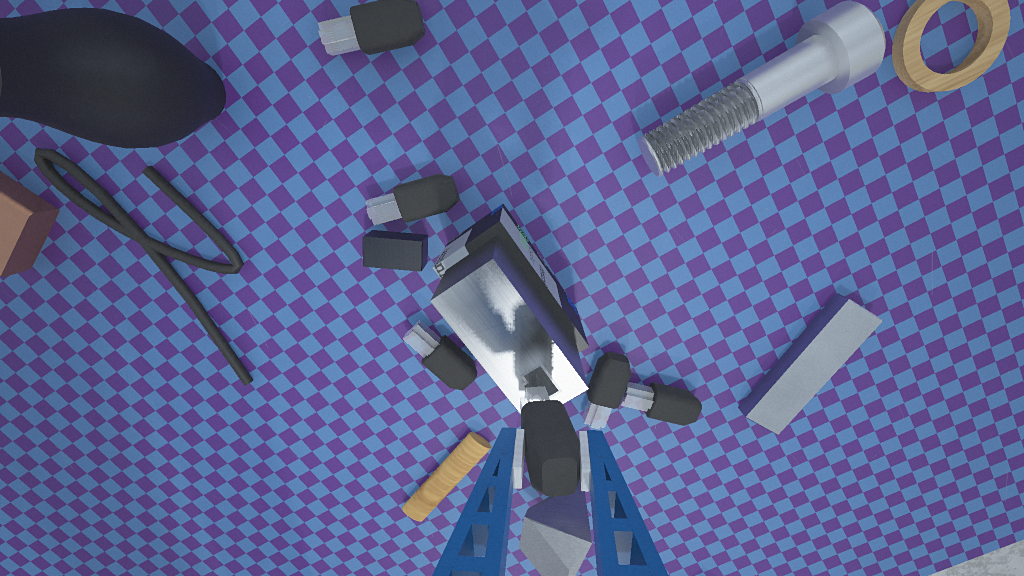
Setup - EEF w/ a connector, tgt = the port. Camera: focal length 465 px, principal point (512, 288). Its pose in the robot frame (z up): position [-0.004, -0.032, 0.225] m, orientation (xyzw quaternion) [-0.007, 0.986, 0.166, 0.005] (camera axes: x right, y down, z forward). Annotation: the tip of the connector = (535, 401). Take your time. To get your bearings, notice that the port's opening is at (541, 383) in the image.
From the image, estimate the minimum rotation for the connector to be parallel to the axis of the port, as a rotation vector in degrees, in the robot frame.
[-5, 6, 0]
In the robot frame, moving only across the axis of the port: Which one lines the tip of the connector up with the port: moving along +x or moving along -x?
-x
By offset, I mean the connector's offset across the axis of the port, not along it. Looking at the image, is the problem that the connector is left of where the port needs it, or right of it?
It's left of it.
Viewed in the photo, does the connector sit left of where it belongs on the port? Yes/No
Yes
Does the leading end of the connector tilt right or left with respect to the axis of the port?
left
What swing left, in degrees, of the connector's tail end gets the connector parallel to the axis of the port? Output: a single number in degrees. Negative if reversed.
7
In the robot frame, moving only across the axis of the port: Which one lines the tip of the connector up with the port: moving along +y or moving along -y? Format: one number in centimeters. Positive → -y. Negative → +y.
0.4
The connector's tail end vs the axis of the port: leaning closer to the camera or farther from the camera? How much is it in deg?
5° closer
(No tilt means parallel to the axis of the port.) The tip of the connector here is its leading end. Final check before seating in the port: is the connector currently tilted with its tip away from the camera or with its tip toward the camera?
It is tilted with its tip 5° away from the camera.
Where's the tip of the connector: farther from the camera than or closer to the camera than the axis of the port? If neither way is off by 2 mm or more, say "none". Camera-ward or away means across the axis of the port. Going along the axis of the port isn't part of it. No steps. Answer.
farther
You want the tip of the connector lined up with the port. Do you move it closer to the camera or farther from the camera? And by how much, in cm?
0.4 cm closer
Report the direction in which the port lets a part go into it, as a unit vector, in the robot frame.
[0.00, 0.00, -1.00]
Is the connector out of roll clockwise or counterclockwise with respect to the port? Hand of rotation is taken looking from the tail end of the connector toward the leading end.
clockwise
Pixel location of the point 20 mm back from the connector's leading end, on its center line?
(545, 432)
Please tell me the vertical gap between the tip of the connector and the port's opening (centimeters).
0.5
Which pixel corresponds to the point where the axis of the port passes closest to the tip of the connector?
(542, 391)
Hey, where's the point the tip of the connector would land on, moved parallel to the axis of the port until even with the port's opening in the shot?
(535, 393)
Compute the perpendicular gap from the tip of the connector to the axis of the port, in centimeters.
0.5
